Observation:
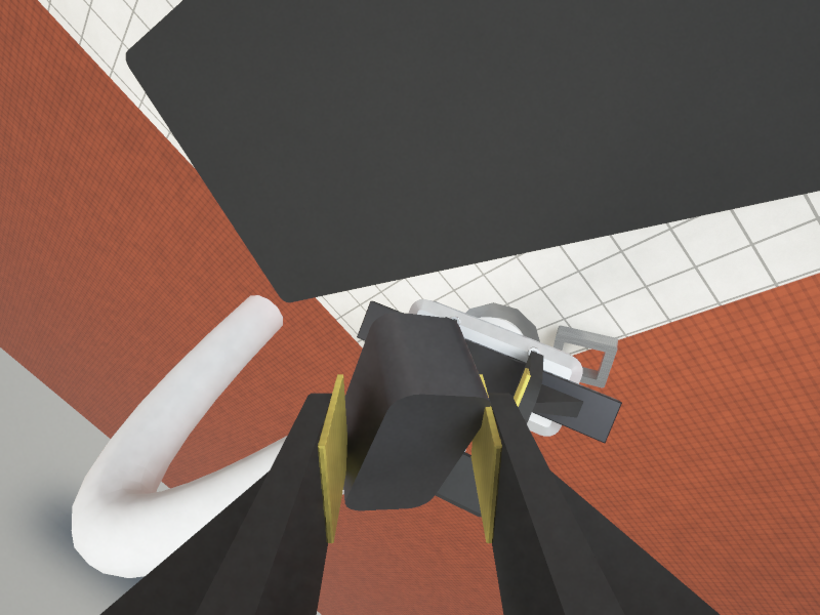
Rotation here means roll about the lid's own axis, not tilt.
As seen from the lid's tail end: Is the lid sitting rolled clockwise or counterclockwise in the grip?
clockwise

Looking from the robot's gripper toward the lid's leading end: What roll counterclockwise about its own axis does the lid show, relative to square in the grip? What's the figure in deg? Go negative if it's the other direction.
-19
